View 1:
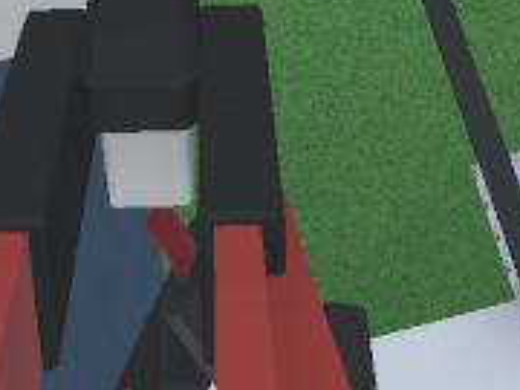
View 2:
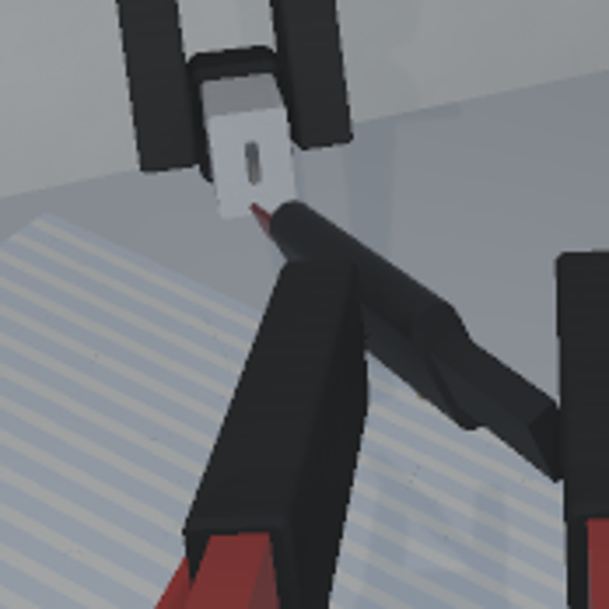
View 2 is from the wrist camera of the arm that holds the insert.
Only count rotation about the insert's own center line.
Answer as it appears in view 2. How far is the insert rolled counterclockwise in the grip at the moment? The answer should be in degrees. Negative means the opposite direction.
+22
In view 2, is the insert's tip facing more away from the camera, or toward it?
Away
